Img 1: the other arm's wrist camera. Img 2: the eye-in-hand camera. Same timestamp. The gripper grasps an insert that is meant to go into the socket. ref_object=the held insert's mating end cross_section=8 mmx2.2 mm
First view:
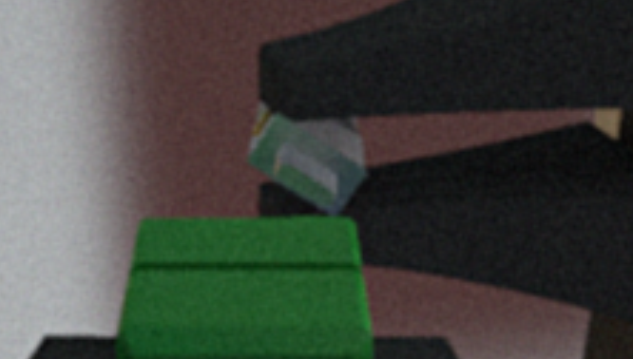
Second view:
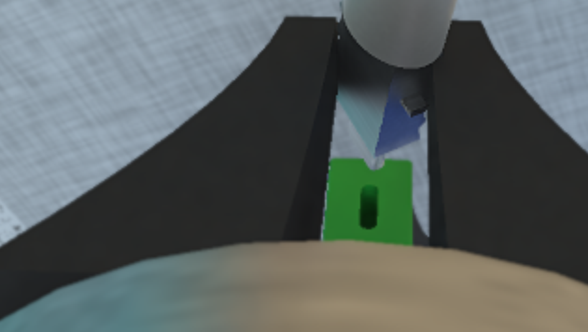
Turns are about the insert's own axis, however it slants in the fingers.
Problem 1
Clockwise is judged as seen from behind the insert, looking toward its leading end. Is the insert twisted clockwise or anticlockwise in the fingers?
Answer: anticlockwise
